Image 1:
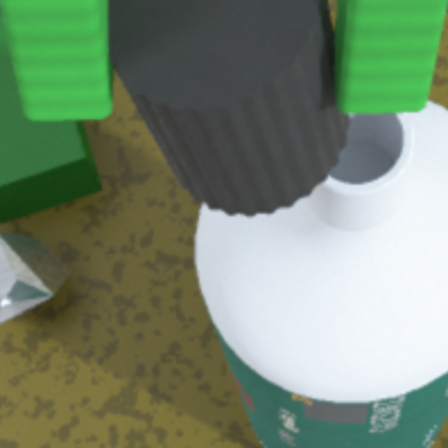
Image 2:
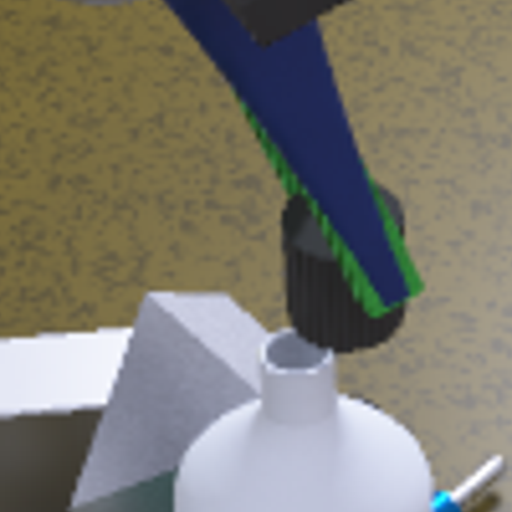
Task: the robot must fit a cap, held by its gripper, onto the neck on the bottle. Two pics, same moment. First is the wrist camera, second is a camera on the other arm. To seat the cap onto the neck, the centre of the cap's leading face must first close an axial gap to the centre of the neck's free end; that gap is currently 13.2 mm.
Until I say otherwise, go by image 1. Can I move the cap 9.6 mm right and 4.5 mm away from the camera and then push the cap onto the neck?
No. Tilt the cap's top 7° right and 3° toward the camera, pivoting on its lower end. Then make that move, and push it straight on.
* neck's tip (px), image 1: (357, 140)
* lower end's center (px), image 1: (256, 128)
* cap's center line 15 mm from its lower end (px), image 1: (219, 29)
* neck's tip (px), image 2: (296, 351)
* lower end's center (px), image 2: (346, 310)
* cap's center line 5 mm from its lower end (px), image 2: (345, 285)
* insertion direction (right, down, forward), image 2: [0.07, 0.70, 0.71]
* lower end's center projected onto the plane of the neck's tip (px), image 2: (348, 381)
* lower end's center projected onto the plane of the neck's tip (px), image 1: (265, 190)
